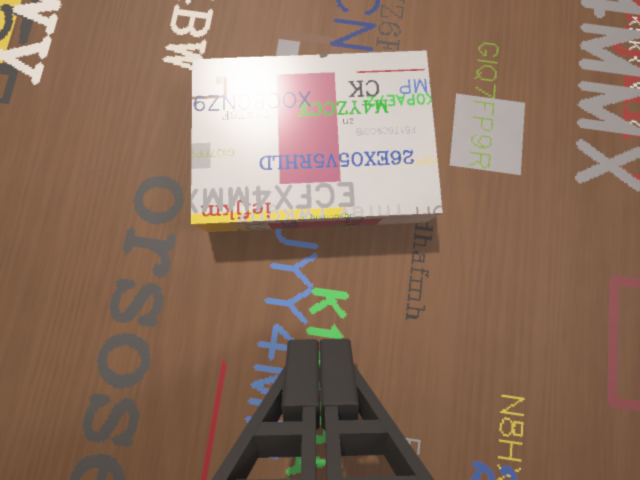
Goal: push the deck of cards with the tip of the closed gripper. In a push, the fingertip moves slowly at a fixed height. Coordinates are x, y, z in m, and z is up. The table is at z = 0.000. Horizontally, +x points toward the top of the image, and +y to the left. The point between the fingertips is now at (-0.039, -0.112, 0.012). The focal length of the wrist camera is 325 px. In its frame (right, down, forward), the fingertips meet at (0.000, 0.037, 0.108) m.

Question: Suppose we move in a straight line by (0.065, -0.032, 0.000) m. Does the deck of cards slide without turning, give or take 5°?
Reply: No.
